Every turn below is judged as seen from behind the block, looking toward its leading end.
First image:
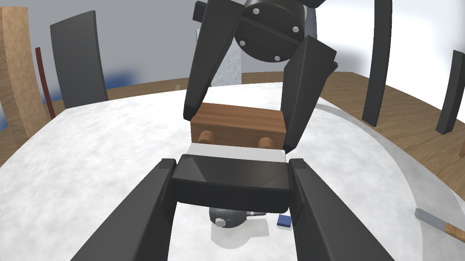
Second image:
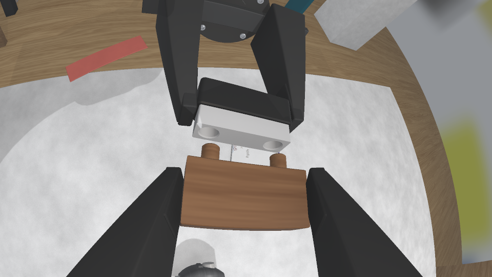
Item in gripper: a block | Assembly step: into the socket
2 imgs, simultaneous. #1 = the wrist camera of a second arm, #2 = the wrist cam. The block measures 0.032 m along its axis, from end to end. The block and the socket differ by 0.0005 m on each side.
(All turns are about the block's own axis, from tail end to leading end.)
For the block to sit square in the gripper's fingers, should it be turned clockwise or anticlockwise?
anticlockwise
